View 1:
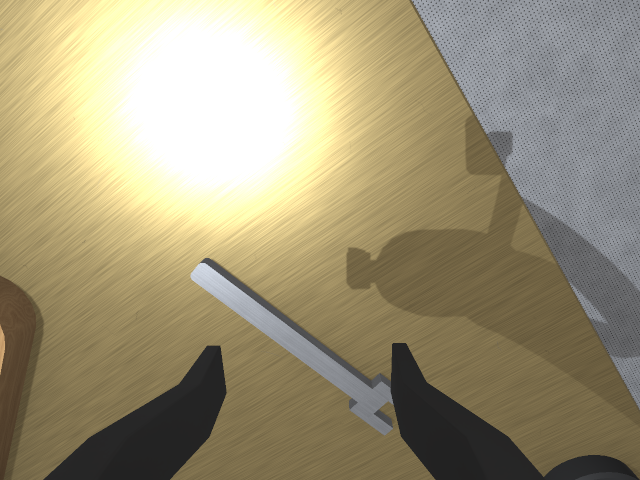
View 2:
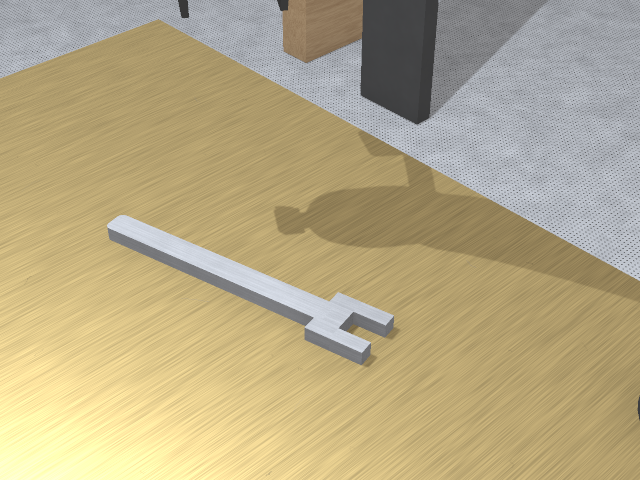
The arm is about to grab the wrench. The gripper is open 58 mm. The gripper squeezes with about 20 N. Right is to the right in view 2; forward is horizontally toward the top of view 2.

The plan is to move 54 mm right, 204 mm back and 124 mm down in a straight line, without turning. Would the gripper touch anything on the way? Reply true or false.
false
